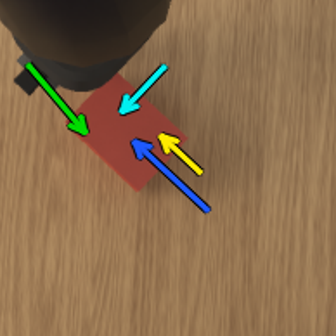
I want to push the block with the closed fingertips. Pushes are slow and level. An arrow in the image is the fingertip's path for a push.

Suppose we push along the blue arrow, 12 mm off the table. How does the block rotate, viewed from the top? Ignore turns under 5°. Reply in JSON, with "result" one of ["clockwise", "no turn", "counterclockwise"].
{"result": "no turn"}
